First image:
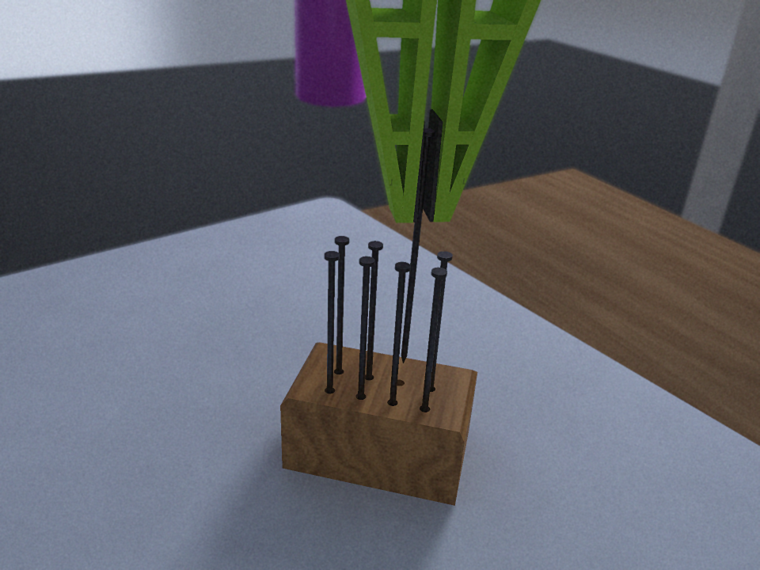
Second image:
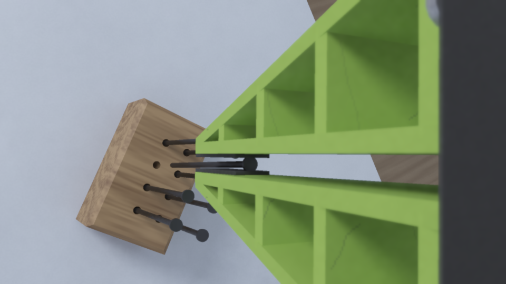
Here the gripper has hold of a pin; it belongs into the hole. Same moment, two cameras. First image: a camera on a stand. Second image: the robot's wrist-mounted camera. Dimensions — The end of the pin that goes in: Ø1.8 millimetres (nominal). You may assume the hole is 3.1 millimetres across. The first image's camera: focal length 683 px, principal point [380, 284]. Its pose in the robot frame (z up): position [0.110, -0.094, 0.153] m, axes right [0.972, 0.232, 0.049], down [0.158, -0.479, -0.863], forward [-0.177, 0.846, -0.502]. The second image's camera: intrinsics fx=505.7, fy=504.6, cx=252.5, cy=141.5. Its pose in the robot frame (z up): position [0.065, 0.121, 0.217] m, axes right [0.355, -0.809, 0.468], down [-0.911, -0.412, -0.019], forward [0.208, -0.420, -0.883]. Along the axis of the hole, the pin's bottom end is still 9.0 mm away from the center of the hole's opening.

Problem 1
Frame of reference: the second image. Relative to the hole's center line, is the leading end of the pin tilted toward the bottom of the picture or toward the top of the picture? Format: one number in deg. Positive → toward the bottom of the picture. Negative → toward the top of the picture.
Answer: +1

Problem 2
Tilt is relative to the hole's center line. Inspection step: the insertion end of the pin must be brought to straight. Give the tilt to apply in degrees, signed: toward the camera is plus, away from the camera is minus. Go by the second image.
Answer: 2°

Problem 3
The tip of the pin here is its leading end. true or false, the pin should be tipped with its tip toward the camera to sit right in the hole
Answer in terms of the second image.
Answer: true

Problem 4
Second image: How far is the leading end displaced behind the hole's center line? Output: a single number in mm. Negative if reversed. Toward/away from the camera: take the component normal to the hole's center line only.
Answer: +2
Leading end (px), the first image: [403, 363]
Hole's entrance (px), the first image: [399, 382]
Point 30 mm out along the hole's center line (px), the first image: [406, 296]
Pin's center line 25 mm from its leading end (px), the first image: [411, 287]
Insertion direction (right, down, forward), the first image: [-0.05, 0.86, 0.50]
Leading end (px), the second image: [170, 165]
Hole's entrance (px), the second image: [156, 165]
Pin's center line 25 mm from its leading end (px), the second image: [192, 165]
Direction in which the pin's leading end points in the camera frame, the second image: [-0.45, 0.05, 0.89]
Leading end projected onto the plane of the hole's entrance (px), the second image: [162, 164]
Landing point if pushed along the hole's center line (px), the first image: [401, 388]

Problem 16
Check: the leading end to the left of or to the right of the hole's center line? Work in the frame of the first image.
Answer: Right

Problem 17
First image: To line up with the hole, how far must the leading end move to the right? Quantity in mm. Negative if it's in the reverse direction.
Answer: -1
